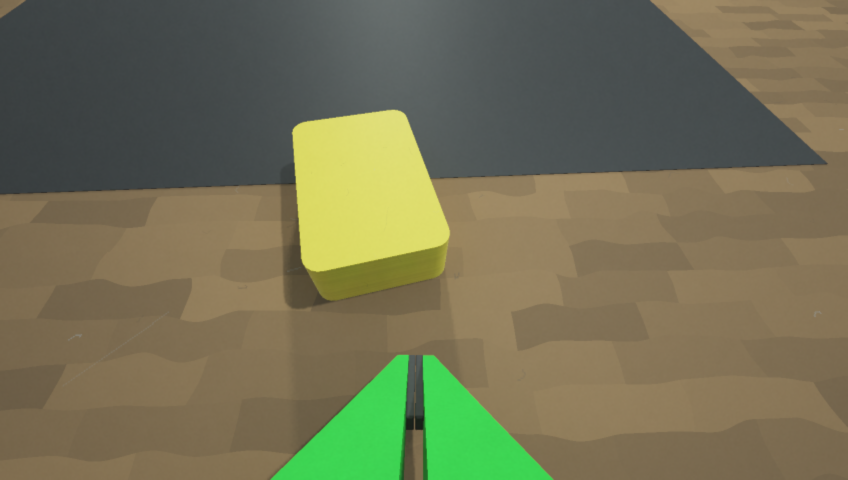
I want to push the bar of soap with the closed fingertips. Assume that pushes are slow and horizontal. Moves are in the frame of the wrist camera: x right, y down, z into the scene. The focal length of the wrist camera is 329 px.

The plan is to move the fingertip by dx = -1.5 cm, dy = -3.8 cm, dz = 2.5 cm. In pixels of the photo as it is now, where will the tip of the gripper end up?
(380, 244)

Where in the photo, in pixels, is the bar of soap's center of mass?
(366, 195)

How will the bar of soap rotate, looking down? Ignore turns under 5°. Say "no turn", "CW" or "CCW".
no turn

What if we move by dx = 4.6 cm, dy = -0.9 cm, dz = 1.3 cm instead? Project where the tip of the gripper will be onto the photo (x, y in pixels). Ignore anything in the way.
(542, 322)
